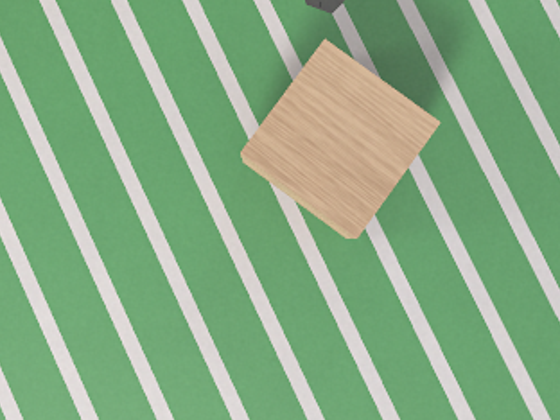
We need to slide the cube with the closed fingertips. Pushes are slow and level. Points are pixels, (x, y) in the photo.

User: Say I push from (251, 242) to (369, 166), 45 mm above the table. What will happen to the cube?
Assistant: It slides, and turns counterclockwise by about 35° (seen from above).

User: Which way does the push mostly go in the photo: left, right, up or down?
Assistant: right
